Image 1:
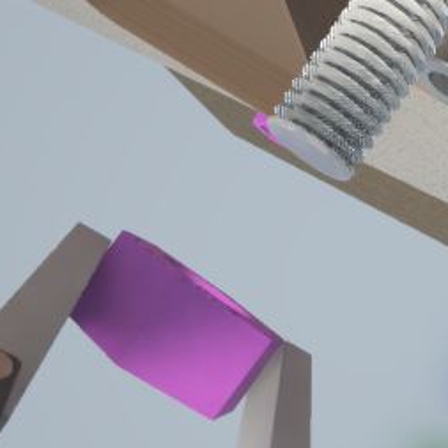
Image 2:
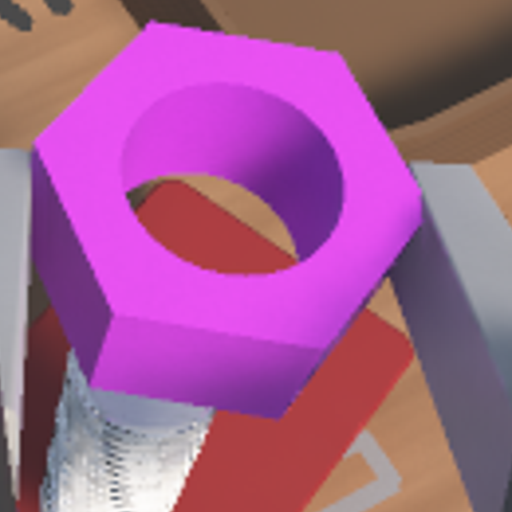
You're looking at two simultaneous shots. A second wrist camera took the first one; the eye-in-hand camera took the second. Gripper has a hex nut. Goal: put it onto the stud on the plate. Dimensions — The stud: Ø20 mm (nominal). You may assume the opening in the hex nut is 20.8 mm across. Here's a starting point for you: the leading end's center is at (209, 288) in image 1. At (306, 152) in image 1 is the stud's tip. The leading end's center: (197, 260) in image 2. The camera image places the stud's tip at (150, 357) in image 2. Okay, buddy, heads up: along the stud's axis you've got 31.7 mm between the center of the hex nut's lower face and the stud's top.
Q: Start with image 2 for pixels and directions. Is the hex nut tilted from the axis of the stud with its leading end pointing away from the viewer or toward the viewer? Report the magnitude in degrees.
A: 2 degrees toward
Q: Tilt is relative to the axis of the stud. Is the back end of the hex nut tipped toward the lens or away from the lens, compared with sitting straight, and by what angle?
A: Away from the lens, 2°
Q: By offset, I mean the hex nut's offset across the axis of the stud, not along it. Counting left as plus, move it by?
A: 1.5 mm
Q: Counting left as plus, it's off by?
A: -1.5 mm
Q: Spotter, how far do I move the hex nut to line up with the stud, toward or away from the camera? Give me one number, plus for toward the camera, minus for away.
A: -1.8 mm
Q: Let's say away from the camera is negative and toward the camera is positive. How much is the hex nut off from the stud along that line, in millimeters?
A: +1.8 mm
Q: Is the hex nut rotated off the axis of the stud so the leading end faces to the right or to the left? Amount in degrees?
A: 2 degrees left
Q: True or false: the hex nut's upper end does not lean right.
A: false
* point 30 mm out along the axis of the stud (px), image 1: (217, 281)
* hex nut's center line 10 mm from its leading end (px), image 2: (217, 212)
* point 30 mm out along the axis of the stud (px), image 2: (186, 247)
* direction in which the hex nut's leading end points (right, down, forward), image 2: [-0.08, 0.50, 0.86]
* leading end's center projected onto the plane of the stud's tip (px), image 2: (158, 375)
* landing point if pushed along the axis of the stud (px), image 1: (306, 149)
